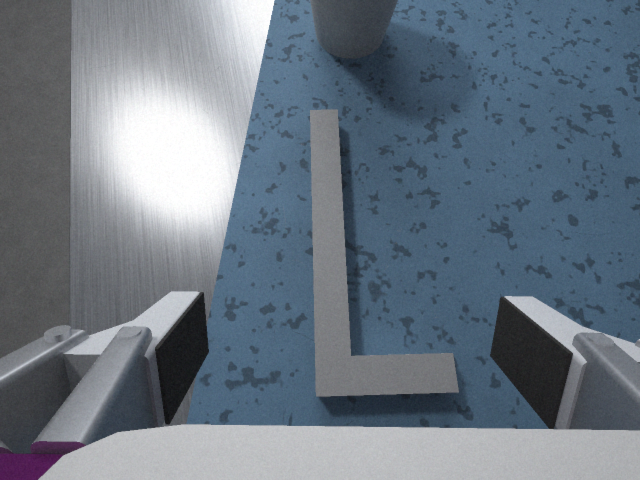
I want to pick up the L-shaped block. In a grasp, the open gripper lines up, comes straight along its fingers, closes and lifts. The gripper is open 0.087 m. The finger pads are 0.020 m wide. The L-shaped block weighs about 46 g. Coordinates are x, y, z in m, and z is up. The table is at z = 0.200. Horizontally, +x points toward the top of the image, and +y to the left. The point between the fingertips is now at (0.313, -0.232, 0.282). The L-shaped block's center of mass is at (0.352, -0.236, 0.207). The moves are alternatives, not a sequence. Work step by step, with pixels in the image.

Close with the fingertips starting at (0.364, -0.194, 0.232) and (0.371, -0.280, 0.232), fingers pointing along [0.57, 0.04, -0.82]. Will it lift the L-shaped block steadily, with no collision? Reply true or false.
Open fingertips: (260, 226) and (434, 215)
Their height above the table: 0.032 m
Way in: clear.
Between the pads: nothing. They close 0.016 m short of it.
Answer: false

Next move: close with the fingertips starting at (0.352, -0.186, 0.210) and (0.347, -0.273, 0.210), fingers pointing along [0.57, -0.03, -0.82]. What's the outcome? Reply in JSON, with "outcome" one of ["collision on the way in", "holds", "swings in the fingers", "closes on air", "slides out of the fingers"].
Open fingertips: (252, 262) and (412, 271)
Their height above the table: 0.010 m
Way in: clear.
The fingers overlap it by 0.011 m from their tips.
Width at the pads: 0.018 m
Once gripped, the pads press on it head-on.
Weight: about 46 g
Center of mass: (343, 264)
The pads can hold that.
Answer: {"outcome": "holds"}

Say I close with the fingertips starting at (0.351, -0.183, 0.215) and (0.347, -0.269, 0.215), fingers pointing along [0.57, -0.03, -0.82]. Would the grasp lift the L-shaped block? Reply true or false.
Open fingertips: (243, 261) and (408, 269)
Their height above the table: 0.015 m
Way in: clear.
The fingers overlap it by 0.005 m from their tips.
Width at the pads: 0.017 m
Once gripped, the pads press on it about 5° from head-on.
Weight: about 46 g
Center of mass: (343, 264)
The pads can hold that.
Answer: true

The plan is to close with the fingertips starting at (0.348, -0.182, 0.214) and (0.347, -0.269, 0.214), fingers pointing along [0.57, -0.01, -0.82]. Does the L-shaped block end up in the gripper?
Open fingertips: (243, 267) and (407, 270)
Their height above the table: 0.014 m
Way in: clear.
The fingers overlap it by 0.007 m from their tips.
Width at the pads: 0.017 m
Once gripped, the pads press on it head-on.
Weight: about 46 g
Center of mass: (343, 264)
The pads can hold that.
Answer: Yes.

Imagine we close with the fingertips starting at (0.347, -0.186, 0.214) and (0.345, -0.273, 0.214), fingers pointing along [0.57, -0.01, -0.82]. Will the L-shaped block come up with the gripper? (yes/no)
Open fingertips: (250, 270) and (414, 273)
Their height above the table: 0.014 m
Way in: clear.
The fingers overlap it by 0.007 m from their tips.
Width at the pads: 0.017 m
Once gripped, the pads press on it head-on.
Weight: about 46 g
Center of mass: (343, 264)
The pads can hold that.
Answer: yes

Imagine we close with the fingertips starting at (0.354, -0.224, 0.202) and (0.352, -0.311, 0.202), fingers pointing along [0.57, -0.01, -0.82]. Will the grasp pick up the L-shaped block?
Open fingertips: (322, 263) and (474, 266)
Their height above the table: 0.002 m
Way in: a finger hits the L-shaped block at (313, 295).
Answer: No.

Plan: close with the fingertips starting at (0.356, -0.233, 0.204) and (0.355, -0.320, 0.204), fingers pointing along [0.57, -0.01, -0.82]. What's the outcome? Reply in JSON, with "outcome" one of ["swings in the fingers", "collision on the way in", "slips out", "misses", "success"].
Open fingertips: (337, 258) and (489, 261)
Their height above the table: 0.004 m
Way in: a finger hits the L-shaped block at (334, 287).
Answer: {"outcome": "collision on the way in"}

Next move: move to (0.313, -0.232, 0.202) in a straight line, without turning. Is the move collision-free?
Path of the gripper's tip: (350, 324) to (336, 338)
Height above the table: 0.082 m to 0.002 m
After 0.064 m, a finger hits the L-shaped block at (429, 355).
Answer: No.
